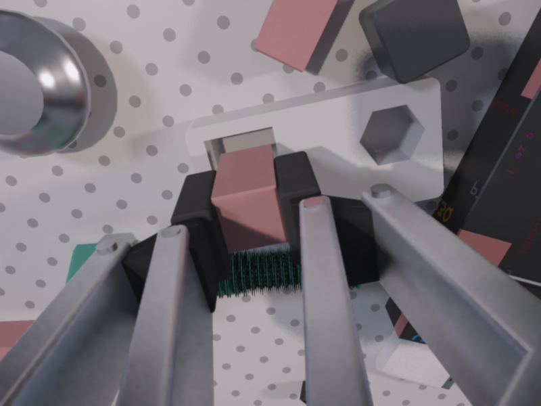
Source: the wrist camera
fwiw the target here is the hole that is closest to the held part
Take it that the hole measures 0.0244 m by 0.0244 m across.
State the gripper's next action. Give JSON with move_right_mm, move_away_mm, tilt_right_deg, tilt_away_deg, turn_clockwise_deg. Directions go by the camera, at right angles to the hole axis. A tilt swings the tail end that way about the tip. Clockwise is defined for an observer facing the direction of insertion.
{"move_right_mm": -2.0, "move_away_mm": 0.6, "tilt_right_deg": 0, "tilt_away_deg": 0, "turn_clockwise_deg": 0}
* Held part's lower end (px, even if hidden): (251, 171)
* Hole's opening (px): (245, 166)
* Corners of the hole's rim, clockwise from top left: (203, 141), (272, 126), (285, 190), (221, 203)
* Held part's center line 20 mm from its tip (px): (251, 195)
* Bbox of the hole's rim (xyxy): [203, 126, 285, 203]
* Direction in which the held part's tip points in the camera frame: [-0.04, -0.42, 0.91]
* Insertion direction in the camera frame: [-0.03, -0.42, 0.91]
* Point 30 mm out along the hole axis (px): (243, 201)
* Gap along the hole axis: 7 mm
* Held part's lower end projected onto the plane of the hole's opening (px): (251, 165)
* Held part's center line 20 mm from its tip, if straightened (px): (250, 195)
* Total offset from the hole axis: 2 mm
